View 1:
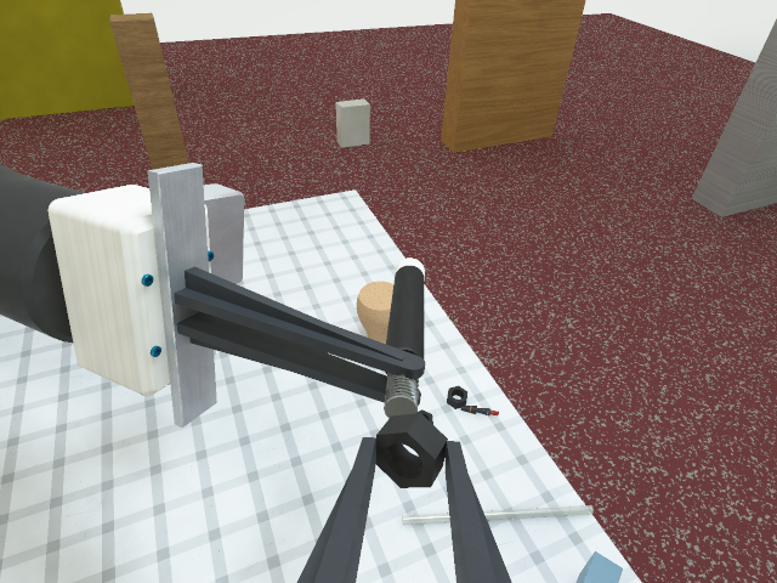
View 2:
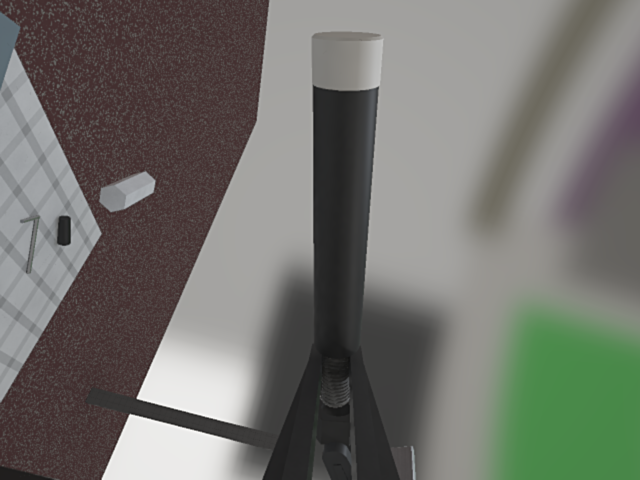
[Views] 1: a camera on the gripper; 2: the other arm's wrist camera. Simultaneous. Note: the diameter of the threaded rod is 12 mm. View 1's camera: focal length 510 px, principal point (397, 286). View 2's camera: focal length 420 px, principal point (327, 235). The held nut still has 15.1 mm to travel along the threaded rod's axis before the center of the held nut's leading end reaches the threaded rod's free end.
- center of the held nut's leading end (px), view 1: (417, 440)
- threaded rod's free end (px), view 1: (400, 410)
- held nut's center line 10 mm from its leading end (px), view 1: (403, 460)
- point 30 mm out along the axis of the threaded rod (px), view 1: (396, 475)
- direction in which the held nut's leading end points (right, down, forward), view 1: [0.44, -0.36, 0.82]
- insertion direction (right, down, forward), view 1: [0.05, -0.41, 0.91]
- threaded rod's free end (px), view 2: (335, 395)
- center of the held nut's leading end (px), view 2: (336, 407)
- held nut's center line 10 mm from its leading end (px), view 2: (335, 430)
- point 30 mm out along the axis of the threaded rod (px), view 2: (333, 443)
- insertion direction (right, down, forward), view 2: [0.01, -0.86, -0.51]
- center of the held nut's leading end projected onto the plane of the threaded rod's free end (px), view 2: (337, 382)
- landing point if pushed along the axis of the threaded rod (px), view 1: (418, 410)

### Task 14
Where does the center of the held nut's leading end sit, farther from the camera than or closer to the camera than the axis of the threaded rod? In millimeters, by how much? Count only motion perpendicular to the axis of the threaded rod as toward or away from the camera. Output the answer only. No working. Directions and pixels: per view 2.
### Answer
farther, 5.8 mm

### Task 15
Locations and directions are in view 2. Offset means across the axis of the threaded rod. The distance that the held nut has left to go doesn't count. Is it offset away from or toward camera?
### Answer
Away

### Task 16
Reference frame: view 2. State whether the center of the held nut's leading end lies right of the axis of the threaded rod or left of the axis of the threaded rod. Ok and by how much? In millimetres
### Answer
right, 0.8 mm

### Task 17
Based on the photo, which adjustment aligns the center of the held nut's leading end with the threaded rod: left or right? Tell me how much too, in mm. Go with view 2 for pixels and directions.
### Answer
left, 0.8 mm

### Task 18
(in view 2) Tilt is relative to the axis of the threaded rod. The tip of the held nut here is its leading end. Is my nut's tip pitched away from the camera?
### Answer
Yes.

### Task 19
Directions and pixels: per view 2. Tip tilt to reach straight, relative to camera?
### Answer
23.3° toward the camera.

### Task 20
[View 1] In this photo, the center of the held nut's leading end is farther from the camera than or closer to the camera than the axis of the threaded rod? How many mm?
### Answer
closer, 0.4 mm

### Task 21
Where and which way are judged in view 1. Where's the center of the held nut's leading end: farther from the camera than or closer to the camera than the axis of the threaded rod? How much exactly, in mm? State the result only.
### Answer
closer, 0.4 mm

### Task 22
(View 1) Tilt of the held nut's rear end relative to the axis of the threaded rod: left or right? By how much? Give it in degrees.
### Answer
left, 23.4 degrees

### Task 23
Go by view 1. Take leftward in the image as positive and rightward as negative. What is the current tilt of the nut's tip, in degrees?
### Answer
-23.4°
